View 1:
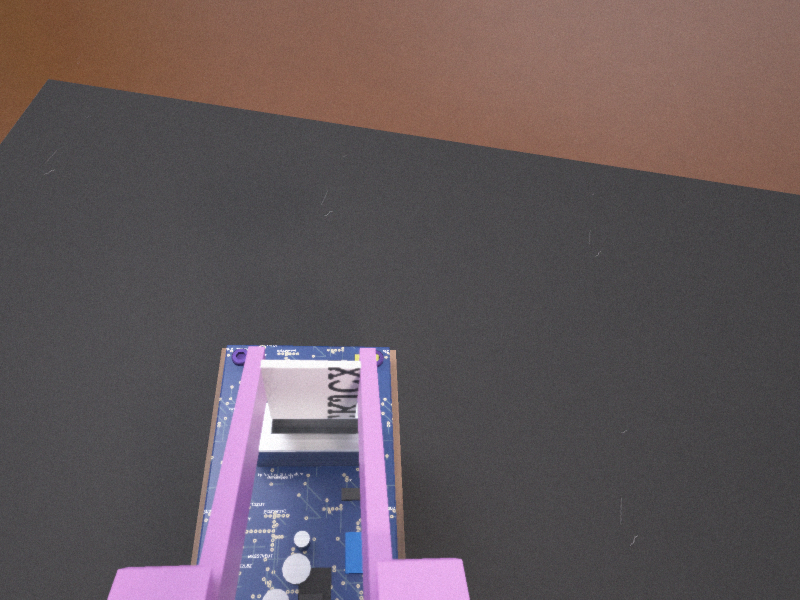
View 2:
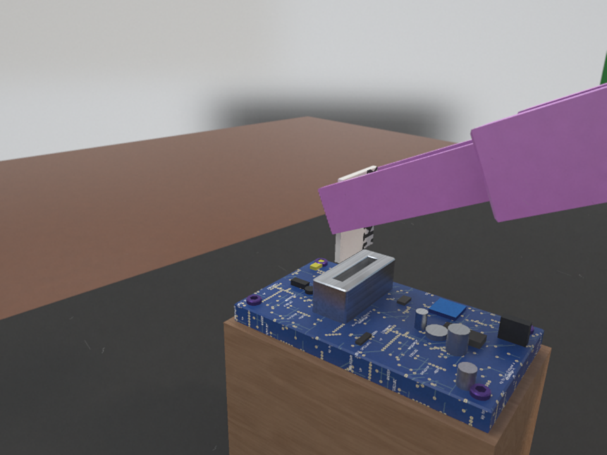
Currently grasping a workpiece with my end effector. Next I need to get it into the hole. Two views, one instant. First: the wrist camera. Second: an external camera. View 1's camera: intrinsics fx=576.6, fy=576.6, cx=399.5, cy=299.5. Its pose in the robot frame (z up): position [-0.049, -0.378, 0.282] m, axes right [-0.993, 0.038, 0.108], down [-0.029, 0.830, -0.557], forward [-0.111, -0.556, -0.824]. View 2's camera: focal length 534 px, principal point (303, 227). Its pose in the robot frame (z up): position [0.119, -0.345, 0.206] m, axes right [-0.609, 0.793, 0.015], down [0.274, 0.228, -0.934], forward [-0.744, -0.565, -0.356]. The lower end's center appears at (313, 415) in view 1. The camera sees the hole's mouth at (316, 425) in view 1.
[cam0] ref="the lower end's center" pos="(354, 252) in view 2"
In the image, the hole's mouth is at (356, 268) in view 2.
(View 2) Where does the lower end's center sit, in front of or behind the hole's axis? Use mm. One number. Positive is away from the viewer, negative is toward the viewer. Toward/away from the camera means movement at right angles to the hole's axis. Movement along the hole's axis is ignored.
-0.5
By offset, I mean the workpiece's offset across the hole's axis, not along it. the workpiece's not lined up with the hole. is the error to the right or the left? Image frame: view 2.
to the left
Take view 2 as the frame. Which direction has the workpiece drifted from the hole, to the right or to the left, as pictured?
It has drifted to the left.
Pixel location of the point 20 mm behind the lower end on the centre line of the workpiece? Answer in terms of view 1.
(312, 385)
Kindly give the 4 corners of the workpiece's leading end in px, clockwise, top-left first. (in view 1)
(271, 411), (355, 412), (355, 418), (270, 418)
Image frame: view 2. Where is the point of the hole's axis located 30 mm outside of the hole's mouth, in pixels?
(360, 194)
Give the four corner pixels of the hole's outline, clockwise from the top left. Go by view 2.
(332, 278), (368, 256), (377, 258), (342, 281)
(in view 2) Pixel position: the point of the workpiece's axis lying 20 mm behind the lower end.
(357, 203)
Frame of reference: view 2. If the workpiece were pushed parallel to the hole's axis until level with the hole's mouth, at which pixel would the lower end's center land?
(353, 268)
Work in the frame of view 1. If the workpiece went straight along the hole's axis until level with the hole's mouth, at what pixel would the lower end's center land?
(313, 424)
